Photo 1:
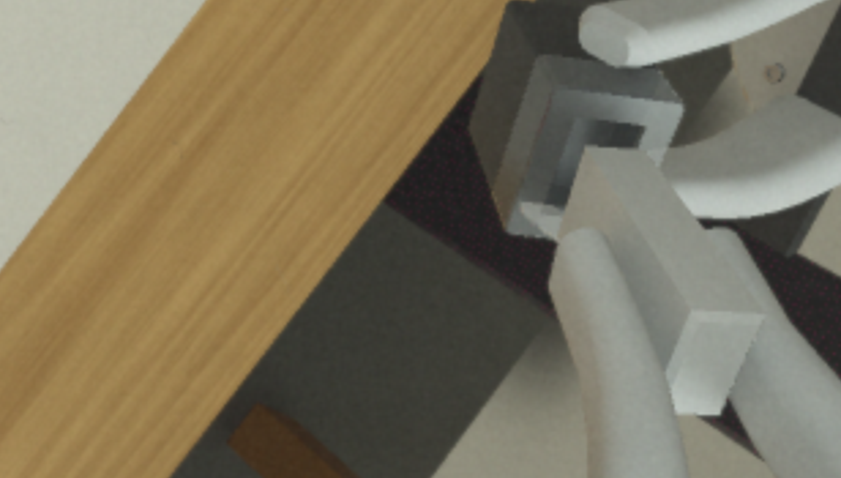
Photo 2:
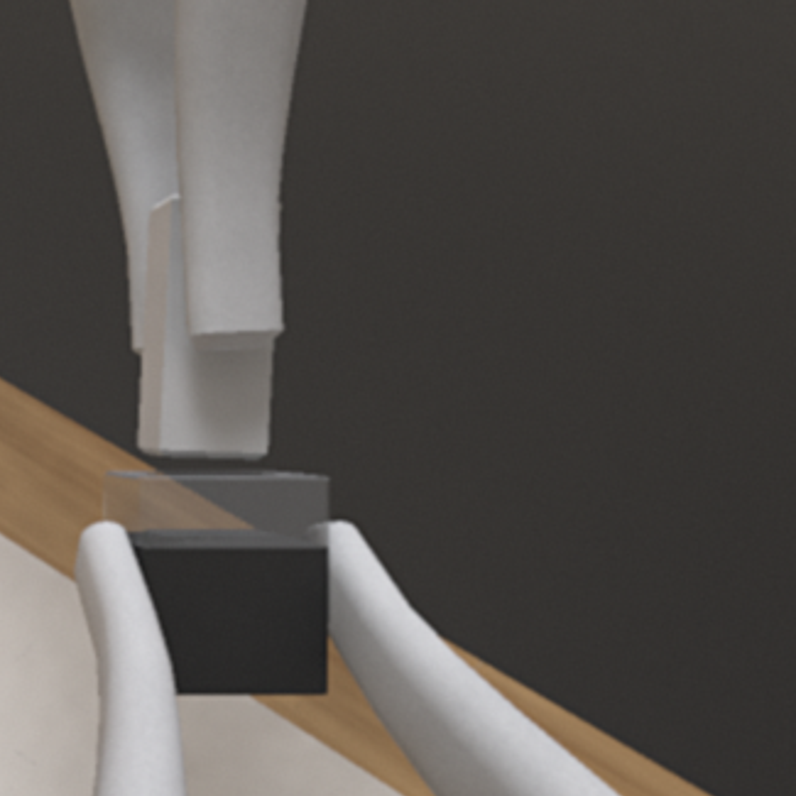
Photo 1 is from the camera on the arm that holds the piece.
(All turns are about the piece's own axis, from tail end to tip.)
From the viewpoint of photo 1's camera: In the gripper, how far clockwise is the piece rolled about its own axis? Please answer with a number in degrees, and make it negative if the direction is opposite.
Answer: 6
